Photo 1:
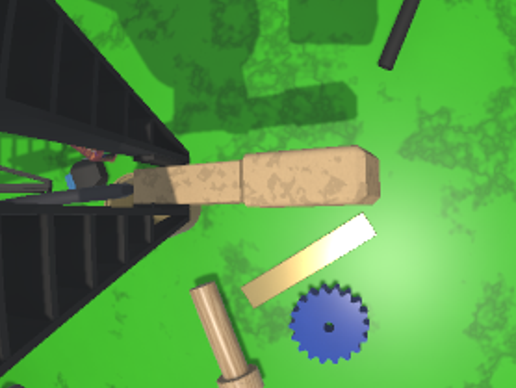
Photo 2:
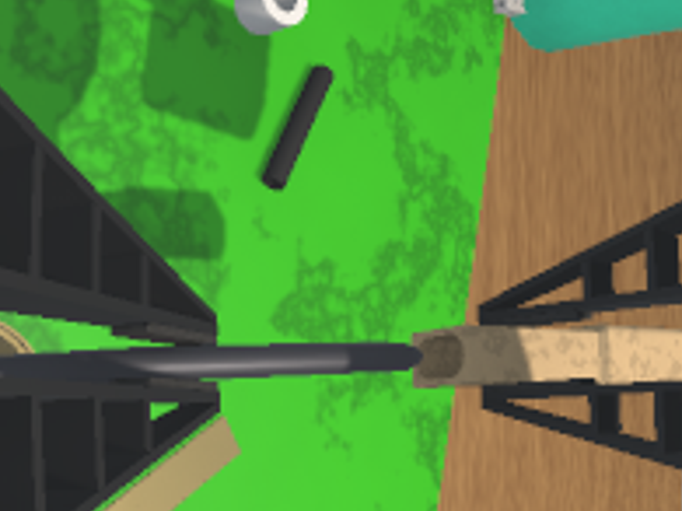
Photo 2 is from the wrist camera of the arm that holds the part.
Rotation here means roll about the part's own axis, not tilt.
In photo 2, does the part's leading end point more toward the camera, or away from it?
away
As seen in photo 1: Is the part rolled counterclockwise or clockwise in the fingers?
counterclockwise
